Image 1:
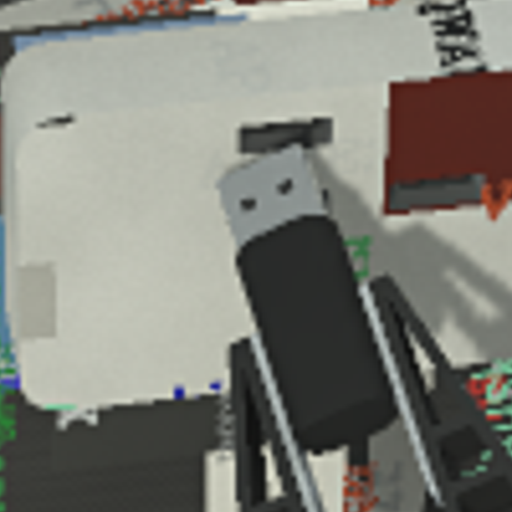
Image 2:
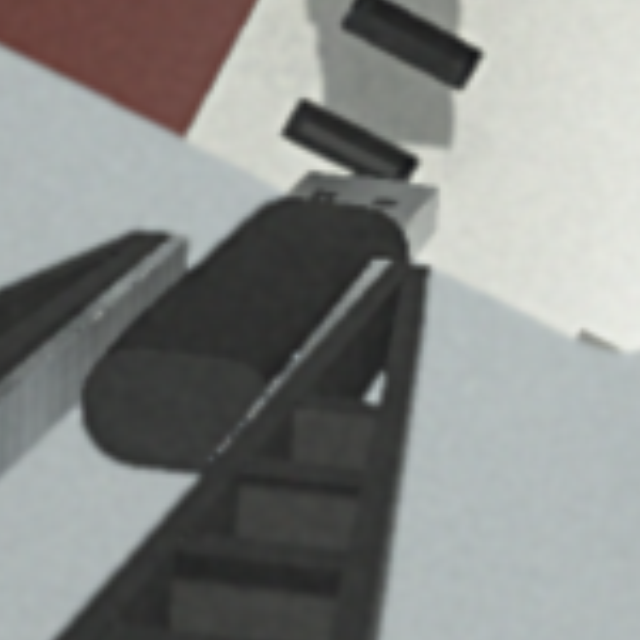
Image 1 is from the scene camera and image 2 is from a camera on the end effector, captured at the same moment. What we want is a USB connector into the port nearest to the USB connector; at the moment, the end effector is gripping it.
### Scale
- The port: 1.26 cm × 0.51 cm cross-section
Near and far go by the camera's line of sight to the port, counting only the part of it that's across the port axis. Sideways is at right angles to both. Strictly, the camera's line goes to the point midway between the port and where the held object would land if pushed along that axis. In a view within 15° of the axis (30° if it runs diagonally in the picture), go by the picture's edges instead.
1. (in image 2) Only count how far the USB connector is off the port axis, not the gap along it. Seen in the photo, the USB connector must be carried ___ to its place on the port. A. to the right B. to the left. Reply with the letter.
B
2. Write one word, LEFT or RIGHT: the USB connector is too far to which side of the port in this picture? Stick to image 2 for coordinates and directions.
RIGHT
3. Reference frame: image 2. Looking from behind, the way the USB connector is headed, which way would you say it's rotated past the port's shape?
Counterclockwise.
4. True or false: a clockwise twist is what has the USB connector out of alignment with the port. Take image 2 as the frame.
False
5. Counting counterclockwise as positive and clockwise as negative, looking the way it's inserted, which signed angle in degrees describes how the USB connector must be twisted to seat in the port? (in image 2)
-25°
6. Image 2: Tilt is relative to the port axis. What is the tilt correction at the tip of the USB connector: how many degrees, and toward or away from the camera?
10° toward the camera
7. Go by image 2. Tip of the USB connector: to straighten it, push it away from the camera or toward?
Toward
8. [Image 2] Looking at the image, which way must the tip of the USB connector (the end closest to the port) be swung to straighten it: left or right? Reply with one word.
left
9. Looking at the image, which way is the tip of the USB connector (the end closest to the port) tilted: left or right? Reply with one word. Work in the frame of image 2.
right
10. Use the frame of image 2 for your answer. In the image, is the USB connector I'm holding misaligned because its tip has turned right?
Yes
